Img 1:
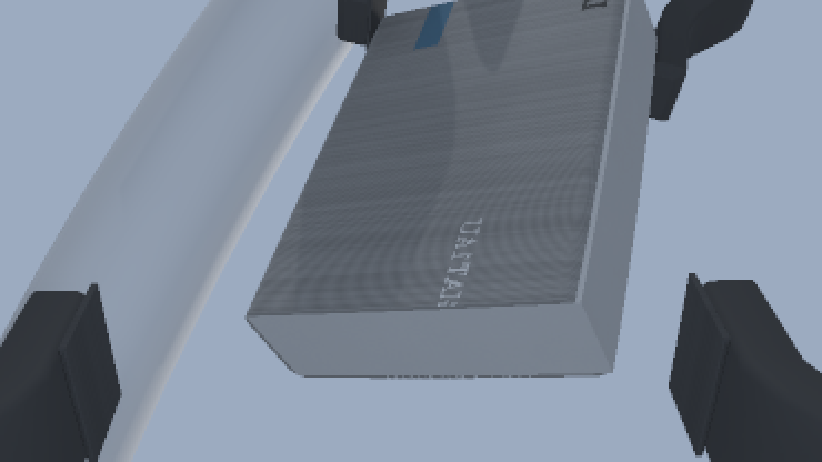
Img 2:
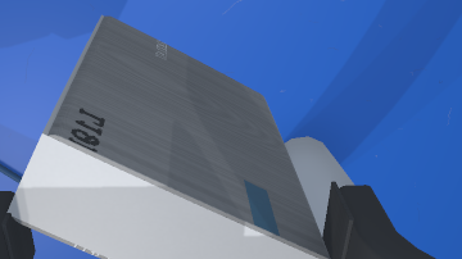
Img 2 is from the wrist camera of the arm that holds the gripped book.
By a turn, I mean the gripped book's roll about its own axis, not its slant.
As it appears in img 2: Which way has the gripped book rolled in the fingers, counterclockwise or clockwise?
clockwise
